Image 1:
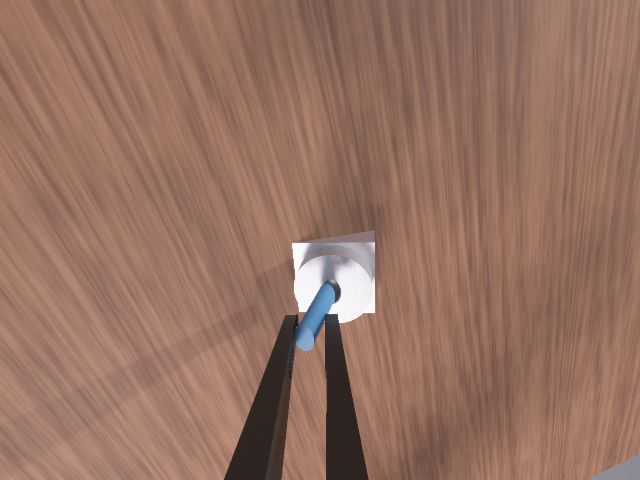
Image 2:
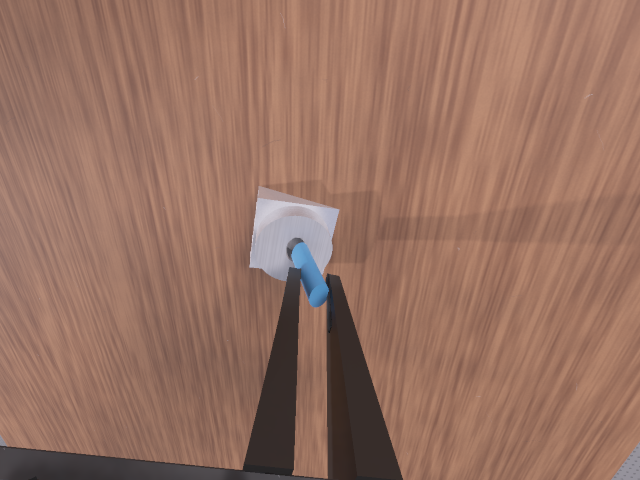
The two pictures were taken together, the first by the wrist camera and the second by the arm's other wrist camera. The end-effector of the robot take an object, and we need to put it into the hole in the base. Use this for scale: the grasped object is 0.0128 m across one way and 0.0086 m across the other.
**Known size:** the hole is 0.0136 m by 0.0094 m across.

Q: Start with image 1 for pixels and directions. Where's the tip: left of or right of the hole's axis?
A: Left
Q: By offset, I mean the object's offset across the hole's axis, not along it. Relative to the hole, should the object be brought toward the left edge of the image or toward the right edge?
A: It should be brought toward the right edge.
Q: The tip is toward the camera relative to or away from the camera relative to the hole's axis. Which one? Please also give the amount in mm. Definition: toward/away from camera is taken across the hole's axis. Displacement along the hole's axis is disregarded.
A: Away, 0.4 mm
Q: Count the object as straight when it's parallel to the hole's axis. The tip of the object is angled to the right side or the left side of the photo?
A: It is angled to the right side.
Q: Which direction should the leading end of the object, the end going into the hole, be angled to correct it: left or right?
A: left
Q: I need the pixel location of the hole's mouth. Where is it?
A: x=331, y=291
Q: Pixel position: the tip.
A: x=326, y=294
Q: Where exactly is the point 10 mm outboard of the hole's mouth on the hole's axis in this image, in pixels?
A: x=329, y=302
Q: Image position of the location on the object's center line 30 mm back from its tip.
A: x=307, y=332
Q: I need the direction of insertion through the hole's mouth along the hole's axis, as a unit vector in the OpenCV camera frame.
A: [0.12, -0.38, 0.92]
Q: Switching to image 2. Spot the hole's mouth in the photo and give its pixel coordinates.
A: x=296, y=249
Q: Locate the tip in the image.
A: x=299, y=253
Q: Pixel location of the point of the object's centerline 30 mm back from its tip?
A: x=316, y=290
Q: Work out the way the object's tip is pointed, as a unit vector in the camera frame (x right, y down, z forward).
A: [-0.29, -0.51, 0.81]
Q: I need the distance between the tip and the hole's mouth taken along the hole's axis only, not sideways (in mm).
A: 3.0 mm
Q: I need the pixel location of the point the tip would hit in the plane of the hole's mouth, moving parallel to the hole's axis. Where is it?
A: x=299, y=250
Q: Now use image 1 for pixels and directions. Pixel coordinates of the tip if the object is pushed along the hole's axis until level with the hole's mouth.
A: x=327, y=291
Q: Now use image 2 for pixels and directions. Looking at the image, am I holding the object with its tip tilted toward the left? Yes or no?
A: Yes
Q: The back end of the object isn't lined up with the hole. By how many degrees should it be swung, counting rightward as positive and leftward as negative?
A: -10°
